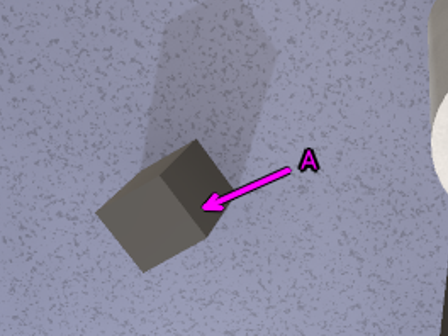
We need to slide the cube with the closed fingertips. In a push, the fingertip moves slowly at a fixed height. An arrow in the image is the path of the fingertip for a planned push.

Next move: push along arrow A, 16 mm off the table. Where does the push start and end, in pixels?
From (288, 170) to (205, 207)

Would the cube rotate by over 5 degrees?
Yes
